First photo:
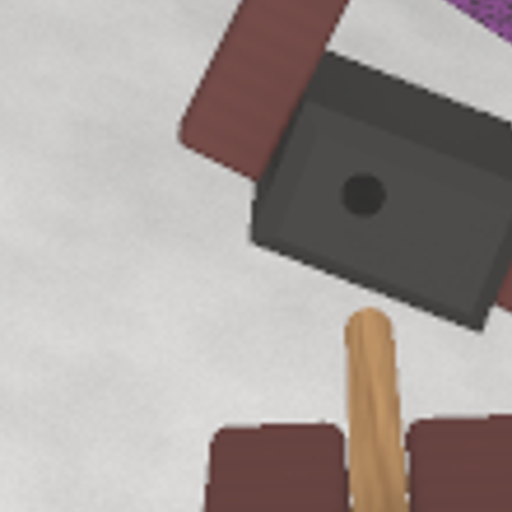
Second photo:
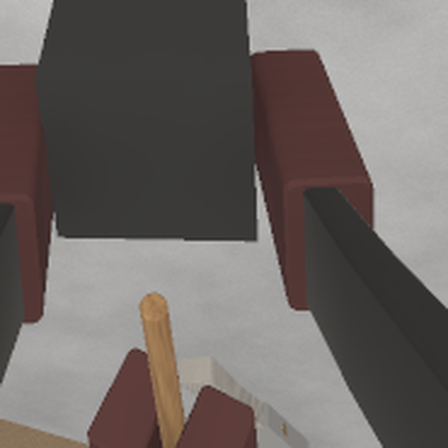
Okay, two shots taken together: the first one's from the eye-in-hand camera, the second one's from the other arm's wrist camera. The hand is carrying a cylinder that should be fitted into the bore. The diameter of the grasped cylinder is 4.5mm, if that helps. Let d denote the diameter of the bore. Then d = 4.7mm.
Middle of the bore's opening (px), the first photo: (363, 195)
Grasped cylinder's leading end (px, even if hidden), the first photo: (369, 328)
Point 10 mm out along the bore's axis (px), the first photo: (366, 226)
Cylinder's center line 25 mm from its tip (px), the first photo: (378, 479)
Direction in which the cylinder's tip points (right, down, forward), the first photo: [0.04, -0.17, 0.98]
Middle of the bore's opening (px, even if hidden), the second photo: (129, 210)
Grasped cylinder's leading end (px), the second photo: (153, 305)
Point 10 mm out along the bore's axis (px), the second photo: (134, 261)
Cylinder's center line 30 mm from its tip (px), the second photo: (171, 416)
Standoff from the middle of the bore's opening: 24.7 mm
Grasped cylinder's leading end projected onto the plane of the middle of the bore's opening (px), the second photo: (141, 185)
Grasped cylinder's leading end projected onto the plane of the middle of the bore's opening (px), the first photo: (361, 237)
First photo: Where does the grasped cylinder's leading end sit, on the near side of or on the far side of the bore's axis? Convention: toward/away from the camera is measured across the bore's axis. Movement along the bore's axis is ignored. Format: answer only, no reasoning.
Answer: Far side
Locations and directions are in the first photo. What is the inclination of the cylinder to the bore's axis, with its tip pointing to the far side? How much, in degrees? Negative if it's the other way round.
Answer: -5
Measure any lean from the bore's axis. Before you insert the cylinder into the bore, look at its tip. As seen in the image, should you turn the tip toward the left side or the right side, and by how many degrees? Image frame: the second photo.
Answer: The right side, 2 degrees
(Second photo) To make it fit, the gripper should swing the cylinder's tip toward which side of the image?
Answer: Right
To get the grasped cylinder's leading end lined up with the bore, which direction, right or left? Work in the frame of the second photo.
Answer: Left
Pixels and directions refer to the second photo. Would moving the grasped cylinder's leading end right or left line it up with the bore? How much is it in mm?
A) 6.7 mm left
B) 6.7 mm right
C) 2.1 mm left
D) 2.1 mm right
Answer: C
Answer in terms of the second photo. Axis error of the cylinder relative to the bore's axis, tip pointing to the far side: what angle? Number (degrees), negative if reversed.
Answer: -4
